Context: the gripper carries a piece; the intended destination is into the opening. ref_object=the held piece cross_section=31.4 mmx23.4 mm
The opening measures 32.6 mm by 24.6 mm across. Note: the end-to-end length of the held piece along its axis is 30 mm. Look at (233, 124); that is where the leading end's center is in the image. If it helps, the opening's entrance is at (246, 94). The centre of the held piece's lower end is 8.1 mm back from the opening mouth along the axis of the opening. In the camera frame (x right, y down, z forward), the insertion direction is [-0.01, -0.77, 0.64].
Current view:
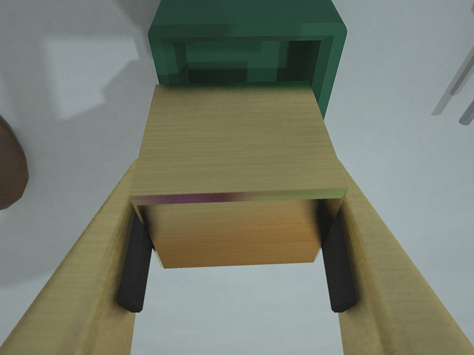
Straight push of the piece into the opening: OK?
No. Swing the piece's back end 2 deg to the left, pivoting on its leading end. Shift the piece 0.3 cm to the right and 0.3 cm nearer to the camera. Then slide it straight in.
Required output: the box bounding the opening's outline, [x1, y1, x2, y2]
[171, 44, 322, 132]
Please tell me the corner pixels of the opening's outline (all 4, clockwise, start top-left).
(171, 46), (322, 44), (304, 131), (187, 132)
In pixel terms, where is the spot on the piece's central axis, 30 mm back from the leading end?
(239, 236)
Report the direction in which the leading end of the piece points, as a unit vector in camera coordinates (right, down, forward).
[-0.04, -0.76, 0.65]
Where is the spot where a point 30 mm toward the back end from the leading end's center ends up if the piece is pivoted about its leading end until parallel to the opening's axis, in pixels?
(233, 237)
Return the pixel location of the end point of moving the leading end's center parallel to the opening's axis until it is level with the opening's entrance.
(233, 103)
